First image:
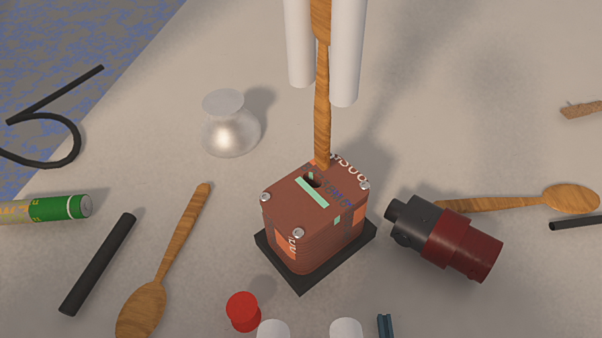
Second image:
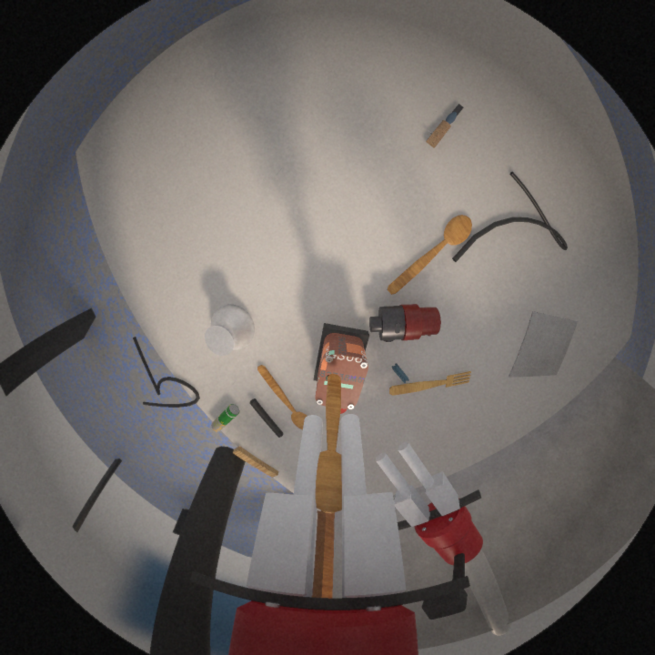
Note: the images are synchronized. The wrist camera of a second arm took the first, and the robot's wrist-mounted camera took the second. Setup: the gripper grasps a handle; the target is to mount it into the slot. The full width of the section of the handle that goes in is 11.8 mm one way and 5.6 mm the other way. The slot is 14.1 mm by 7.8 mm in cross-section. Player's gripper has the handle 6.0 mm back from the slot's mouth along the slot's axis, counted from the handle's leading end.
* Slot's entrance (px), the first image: (312, 179)
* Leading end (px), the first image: (321, 167)
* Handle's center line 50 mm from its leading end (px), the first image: (322, 103)
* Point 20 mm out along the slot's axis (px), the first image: (311, 158)
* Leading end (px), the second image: (334, 375)
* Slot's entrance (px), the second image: (333, 378)
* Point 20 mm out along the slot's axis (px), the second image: (332, 392)
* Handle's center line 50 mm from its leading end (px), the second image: (333, 414)
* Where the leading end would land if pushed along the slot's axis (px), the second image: (334, 371)
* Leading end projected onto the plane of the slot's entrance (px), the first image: (321, 173)

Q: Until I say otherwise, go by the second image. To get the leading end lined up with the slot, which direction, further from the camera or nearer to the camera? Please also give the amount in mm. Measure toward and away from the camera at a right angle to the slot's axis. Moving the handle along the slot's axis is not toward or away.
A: Further, 7.7 mm

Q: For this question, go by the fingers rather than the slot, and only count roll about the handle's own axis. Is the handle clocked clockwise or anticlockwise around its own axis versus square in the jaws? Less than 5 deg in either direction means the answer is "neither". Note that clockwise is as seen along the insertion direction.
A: Clockwise

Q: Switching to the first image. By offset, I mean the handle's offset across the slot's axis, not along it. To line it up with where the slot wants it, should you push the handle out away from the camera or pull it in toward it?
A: Pull in

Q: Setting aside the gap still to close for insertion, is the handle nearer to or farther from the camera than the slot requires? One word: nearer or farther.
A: farther

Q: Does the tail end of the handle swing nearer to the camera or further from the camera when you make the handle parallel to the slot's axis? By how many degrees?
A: Nearer, 1 deg
